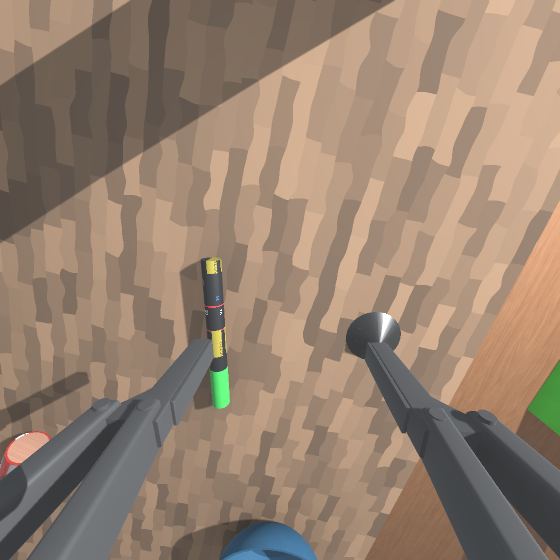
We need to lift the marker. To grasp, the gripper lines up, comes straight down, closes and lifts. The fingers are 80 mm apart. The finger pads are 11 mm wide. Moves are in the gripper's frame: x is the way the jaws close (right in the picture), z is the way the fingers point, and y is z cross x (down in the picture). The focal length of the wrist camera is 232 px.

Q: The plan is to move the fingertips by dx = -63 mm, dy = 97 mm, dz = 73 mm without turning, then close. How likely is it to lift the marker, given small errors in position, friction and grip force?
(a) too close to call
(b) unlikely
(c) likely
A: c

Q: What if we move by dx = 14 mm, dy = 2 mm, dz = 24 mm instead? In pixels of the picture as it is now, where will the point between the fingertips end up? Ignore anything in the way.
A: (311, 331)

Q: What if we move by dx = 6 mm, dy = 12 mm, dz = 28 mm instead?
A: (297, 342)

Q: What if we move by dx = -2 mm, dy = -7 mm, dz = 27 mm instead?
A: (286, 315)

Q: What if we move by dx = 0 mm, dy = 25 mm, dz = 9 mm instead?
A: (288, 378)
